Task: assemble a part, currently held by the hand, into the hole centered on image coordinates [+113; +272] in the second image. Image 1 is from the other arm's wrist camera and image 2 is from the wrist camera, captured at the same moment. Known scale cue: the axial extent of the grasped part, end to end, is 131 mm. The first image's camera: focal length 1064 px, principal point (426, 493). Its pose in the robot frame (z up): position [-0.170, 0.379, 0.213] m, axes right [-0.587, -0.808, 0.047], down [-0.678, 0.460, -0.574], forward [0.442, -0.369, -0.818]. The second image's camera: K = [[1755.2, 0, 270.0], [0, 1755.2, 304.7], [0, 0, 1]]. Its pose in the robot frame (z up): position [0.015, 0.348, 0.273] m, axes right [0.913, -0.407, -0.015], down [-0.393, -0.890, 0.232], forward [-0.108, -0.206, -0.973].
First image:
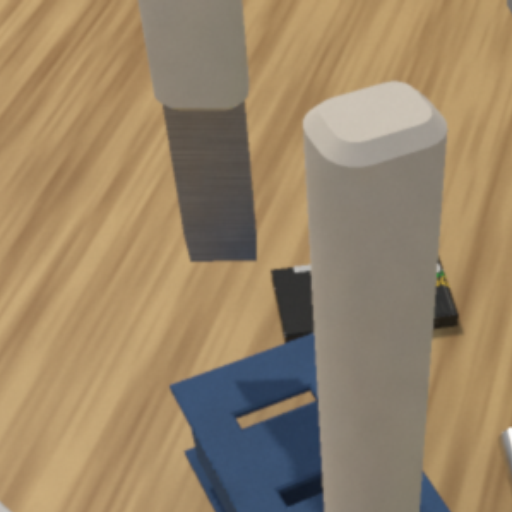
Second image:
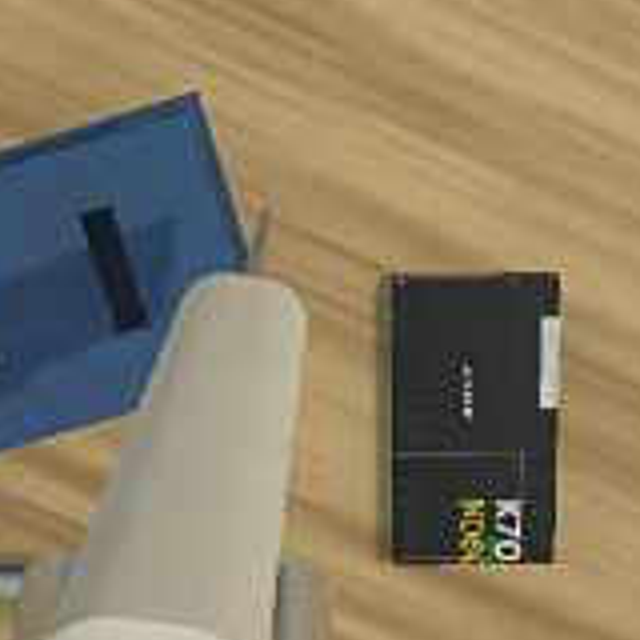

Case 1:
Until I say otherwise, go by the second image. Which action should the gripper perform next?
Turn the part 24° anticlockwise, as seen from its tail end. Shift the part 21.7 mm to the left and 6.9 mm toward the bottom of the picture. Then guide it straight in.

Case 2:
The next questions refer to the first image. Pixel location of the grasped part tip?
(223, 260)

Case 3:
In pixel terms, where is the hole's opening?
(276, 406)

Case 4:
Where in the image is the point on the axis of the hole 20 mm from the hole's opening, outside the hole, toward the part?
(270, 345)

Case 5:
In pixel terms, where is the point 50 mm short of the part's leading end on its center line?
(197, 53)

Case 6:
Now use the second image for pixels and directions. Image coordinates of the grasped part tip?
(261, 262)

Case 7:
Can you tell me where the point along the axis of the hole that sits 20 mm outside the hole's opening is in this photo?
(98, 304)

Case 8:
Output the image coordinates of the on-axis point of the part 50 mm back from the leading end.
(234, 371)

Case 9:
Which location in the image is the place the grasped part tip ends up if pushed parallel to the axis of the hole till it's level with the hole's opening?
(264, 225)

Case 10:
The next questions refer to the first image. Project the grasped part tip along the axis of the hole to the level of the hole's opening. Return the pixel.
(235, 340)
